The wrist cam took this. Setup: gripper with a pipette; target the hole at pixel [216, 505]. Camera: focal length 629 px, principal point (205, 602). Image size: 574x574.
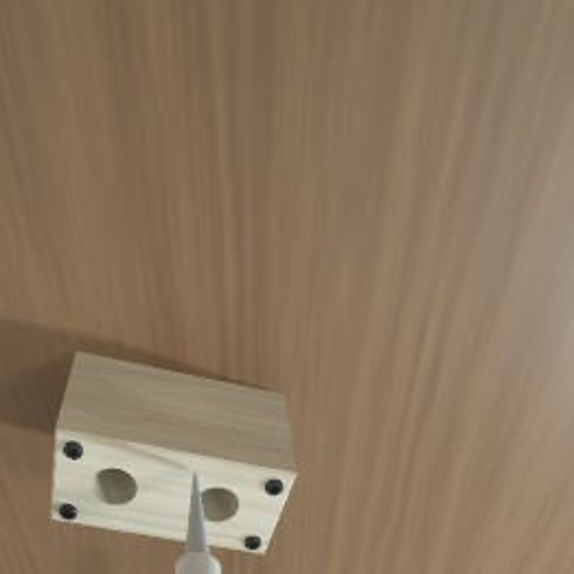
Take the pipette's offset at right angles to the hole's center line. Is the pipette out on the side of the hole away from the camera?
No
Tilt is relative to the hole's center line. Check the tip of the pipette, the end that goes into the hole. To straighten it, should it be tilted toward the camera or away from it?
Toward the camera
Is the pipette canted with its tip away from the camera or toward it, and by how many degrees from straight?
Tip away from the camera, 6°
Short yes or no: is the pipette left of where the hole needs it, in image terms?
Yes
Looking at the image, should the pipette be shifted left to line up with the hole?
No
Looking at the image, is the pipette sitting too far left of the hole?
Yes
